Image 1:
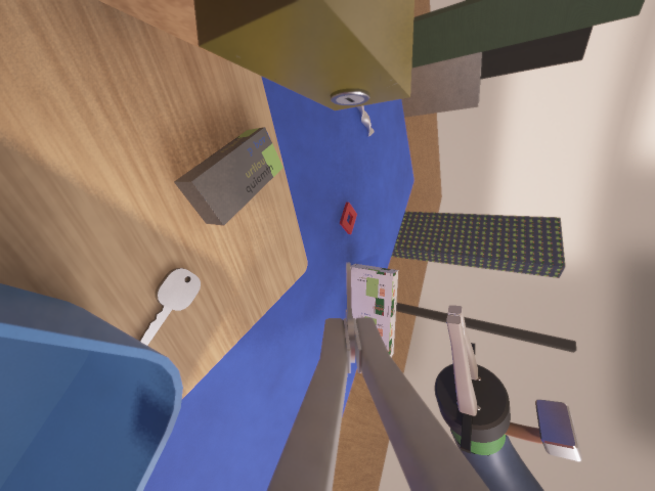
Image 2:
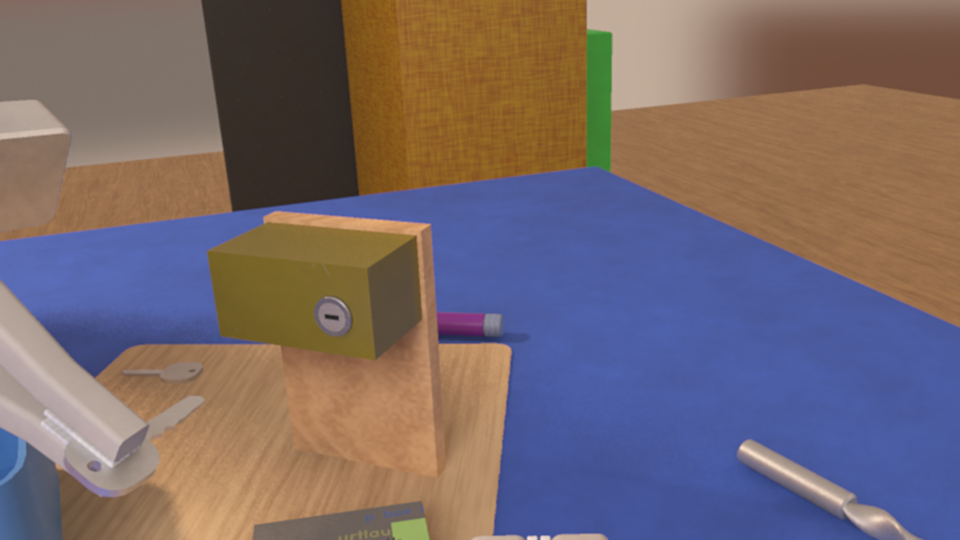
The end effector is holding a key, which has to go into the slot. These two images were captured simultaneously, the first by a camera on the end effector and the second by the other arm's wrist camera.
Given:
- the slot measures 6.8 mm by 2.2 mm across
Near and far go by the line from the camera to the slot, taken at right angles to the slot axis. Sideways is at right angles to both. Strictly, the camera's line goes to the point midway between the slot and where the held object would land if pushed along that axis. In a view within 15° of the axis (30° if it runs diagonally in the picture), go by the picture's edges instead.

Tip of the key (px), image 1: (348, 262)
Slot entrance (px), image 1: (350, 99)
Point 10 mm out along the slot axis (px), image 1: (350, 123)
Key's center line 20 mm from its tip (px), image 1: (349, 301)
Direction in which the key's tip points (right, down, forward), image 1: [-0.04, -0.98, -0.17]
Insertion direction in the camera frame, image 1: [-0.01, -0.98, -0.20]
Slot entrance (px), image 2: (331, 317)
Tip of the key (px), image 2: (202, 399)
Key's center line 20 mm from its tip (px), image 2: (158, 428)
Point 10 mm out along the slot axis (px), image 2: (318, 326)
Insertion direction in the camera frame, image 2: [0.38, -0.33, 0.86]
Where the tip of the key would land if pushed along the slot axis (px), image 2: (323, 314)
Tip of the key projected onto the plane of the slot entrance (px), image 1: (347, 97)
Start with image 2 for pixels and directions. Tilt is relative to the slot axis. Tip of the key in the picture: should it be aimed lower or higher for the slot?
higher
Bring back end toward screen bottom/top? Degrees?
Toward screen bottom, 2°
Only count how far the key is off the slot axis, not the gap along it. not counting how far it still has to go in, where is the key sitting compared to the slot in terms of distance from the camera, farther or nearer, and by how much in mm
farther, 2.5 mm
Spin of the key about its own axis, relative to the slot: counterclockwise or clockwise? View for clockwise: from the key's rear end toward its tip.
Clockwise
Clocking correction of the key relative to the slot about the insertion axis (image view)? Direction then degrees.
CCW 31 deg
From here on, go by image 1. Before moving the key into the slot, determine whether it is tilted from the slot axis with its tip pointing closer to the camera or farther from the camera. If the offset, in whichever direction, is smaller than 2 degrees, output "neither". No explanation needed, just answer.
neither
